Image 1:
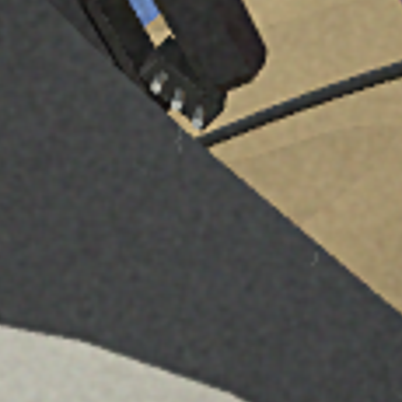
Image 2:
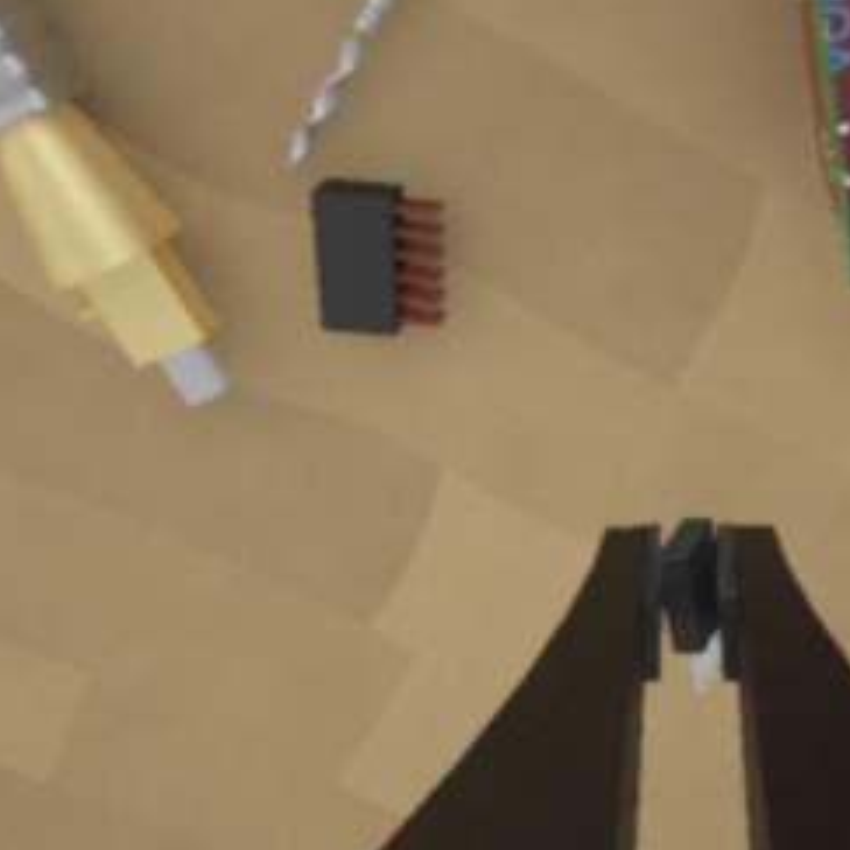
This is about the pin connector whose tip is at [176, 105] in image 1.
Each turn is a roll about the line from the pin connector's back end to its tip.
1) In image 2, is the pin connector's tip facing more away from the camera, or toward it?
away

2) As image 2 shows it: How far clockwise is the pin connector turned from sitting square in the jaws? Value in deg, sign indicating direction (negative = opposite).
+20

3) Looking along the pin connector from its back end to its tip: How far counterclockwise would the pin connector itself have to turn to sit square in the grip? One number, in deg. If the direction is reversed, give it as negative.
+20
